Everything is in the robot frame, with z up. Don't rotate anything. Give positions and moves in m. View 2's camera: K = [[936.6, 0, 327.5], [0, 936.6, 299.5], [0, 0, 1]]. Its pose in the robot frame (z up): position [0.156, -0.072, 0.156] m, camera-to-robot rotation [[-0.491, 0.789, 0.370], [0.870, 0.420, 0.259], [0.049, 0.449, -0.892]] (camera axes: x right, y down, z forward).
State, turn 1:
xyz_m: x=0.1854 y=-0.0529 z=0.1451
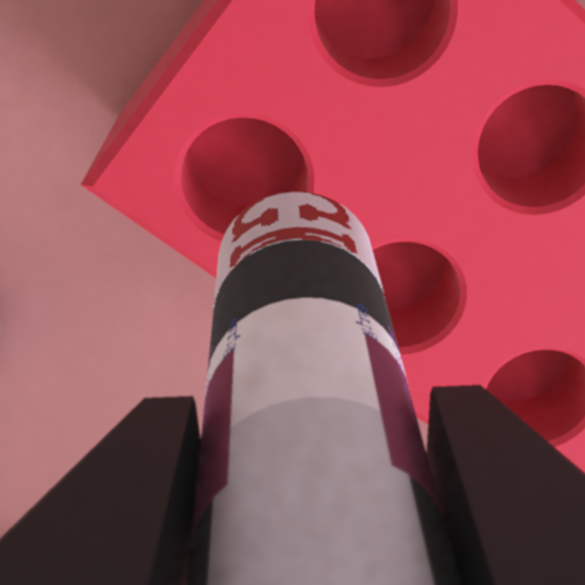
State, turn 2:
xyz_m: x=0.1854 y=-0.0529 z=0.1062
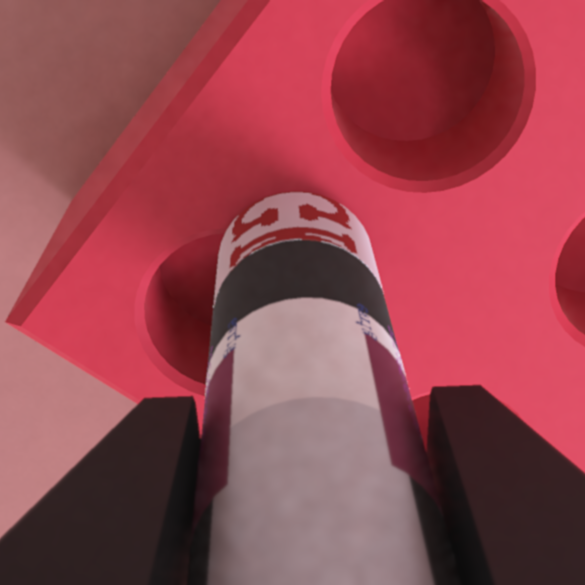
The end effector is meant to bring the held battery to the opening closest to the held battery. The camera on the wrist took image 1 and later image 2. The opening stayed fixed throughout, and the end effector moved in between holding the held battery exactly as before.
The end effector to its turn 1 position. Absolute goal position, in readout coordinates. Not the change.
x=0.1854 y=-0.0529 z=0.1451
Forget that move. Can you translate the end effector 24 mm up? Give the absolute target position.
x=0.1854 y=-0.0529 z=0.1302
